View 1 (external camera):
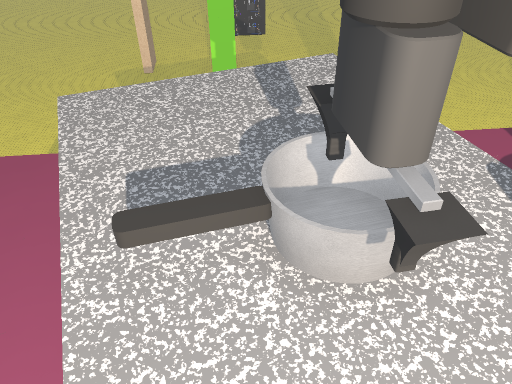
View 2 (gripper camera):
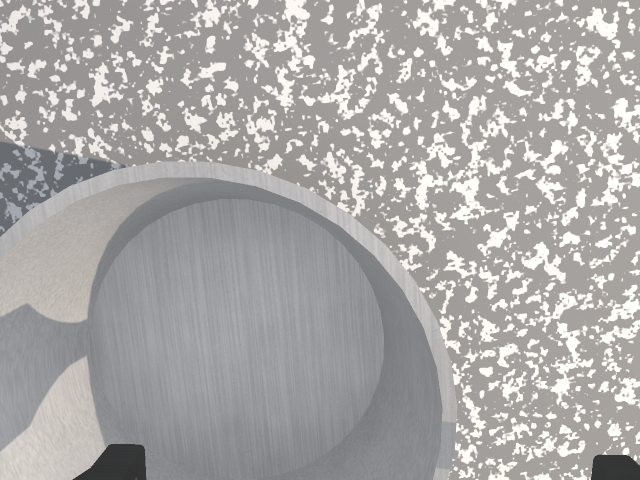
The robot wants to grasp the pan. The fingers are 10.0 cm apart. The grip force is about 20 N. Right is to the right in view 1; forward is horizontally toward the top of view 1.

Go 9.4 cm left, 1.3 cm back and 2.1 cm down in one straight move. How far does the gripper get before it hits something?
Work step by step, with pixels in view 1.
Path of the gripper's tip: (362, 202) to (214, 242)
Height above the table: 6.1 cm to 4.0 cm
After 4.5 cm, a finger hits the pan at (266, 168).
Answer: About 4.5 cm
